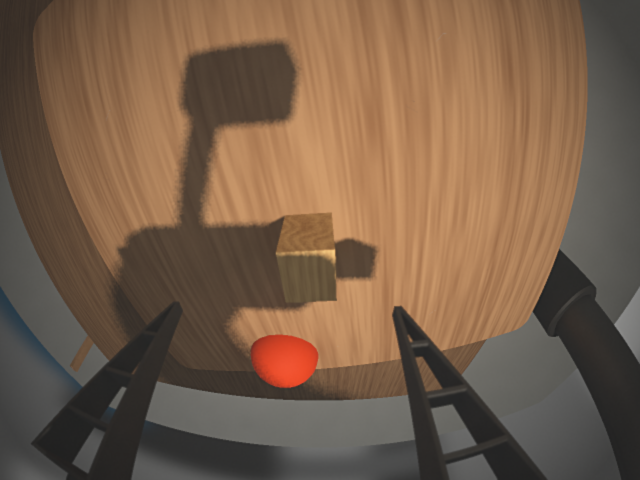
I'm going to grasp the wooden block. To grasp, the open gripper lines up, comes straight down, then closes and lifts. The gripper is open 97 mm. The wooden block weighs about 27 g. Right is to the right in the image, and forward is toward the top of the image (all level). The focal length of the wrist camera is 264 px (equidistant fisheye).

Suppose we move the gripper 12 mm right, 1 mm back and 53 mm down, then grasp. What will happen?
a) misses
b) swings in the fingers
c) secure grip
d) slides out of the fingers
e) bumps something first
c

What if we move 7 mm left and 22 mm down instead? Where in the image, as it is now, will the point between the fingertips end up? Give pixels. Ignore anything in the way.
(272, 278)

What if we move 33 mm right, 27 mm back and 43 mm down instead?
(345, 291)
